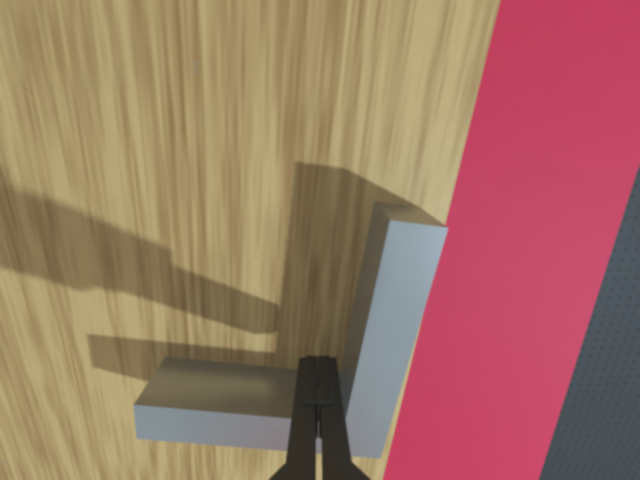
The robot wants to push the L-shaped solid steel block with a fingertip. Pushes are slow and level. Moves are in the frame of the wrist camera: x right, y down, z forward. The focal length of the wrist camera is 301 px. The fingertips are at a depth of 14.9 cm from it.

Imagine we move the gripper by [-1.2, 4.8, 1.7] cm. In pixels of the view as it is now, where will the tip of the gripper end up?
[296, 445]

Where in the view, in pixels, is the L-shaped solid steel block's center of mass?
[316, 367]

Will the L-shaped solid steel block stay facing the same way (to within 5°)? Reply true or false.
true
